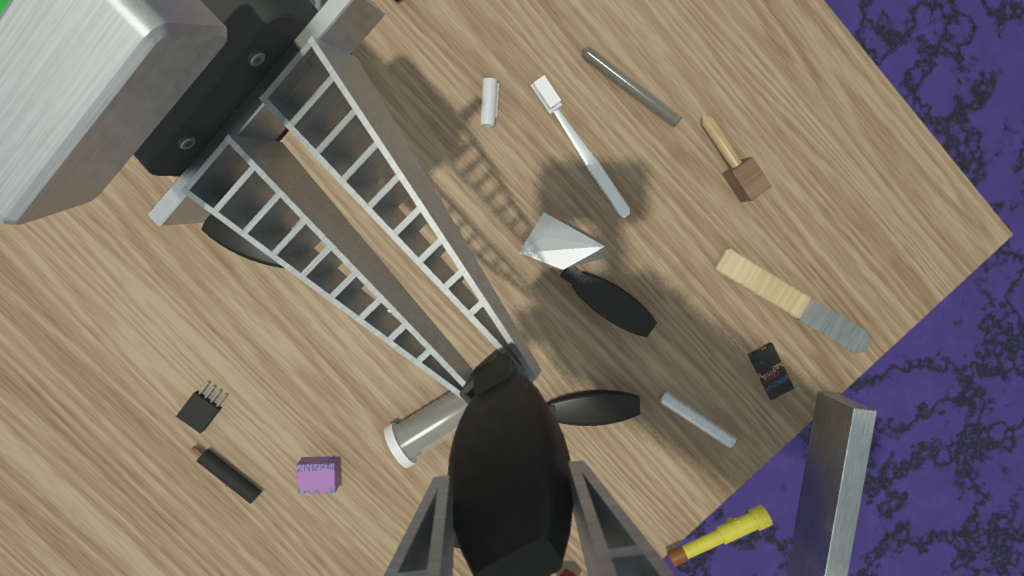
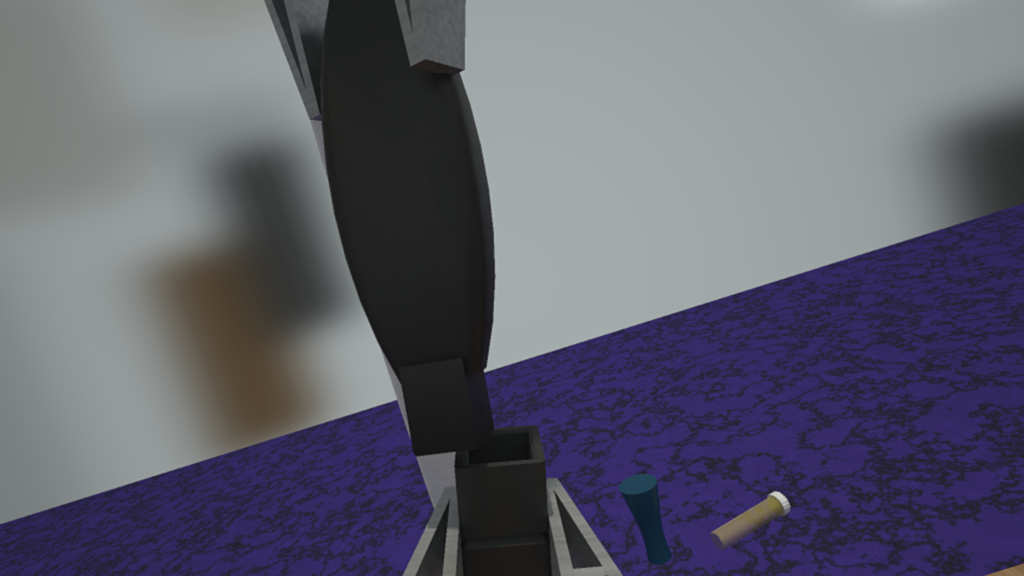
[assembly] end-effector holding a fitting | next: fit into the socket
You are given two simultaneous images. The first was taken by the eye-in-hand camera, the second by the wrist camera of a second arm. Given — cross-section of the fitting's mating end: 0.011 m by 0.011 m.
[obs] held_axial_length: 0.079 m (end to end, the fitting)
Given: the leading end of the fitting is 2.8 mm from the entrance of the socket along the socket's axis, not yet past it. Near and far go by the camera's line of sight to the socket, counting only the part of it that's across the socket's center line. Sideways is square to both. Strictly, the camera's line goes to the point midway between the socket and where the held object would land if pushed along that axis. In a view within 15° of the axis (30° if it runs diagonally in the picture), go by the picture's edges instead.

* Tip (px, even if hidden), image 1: [499, 375]
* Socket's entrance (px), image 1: [493, 396]
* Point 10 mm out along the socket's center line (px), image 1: [486, 410]
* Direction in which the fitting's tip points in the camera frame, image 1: [-0.06, -0.25, 0.97]
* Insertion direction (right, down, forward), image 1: [0.15, -0.19, 0.97]
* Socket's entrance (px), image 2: [498, 445]
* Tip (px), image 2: [456, 443]
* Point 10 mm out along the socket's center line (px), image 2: [494, 391]
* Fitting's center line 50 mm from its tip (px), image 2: [403, 152]
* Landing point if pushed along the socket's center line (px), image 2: [457, 459]
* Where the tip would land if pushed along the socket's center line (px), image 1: [501, 372]
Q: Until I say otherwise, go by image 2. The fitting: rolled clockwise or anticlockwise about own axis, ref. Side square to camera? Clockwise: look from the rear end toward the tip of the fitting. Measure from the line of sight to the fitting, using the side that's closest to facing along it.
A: Clockwise
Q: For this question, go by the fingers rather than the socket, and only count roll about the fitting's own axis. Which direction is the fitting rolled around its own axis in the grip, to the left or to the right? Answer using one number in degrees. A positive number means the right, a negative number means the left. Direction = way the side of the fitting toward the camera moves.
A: 24.7
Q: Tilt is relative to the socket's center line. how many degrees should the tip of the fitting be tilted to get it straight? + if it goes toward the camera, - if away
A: -11.1°
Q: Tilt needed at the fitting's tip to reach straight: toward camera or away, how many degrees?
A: Away, 11.1°
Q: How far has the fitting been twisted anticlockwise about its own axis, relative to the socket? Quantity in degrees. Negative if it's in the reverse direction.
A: -14.0
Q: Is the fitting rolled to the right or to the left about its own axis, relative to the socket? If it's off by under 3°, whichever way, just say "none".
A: Left
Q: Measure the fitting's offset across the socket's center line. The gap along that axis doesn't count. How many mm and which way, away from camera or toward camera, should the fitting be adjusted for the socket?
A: 4 mm away from the camera.
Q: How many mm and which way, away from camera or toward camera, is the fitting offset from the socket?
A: 4 mm toward the camera.
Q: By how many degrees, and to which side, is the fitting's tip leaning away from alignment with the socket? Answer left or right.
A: 5.8 degrees, right
